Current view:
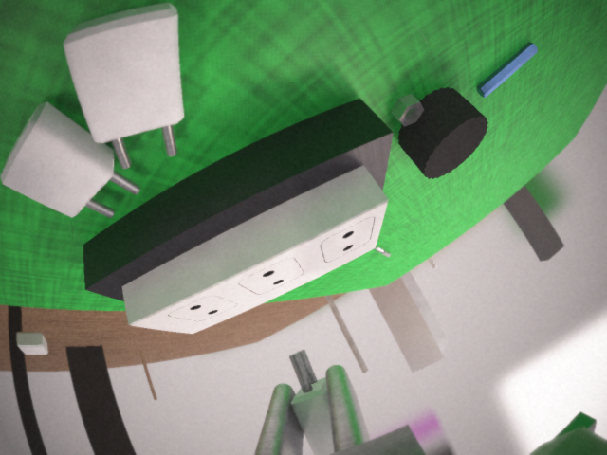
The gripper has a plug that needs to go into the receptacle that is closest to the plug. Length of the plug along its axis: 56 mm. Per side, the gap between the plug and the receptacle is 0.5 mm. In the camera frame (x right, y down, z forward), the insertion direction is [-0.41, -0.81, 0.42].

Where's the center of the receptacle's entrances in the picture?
[273, 278]

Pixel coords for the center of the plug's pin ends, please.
[297, 352]

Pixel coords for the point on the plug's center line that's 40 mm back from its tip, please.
[329, 428]

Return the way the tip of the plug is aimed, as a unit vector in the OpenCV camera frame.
[-0.36, -0.84, 0.40]

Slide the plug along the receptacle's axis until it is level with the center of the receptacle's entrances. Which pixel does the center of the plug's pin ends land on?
[265, 279]

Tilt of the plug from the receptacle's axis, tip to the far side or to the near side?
Near side

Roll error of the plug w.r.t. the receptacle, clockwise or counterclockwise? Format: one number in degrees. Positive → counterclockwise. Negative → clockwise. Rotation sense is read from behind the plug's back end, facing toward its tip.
0

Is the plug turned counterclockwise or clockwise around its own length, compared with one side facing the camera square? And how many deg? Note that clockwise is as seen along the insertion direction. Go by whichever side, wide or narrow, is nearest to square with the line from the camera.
Counterclockwise, 11°

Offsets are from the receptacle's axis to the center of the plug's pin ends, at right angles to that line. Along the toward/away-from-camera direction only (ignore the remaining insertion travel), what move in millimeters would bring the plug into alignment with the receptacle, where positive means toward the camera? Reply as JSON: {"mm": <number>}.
{"mm": -3}

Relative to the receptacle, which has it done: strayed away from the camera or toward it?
toward

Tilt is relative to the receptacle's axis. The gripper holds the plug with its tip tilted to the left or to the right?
The tip is tilted to the right.
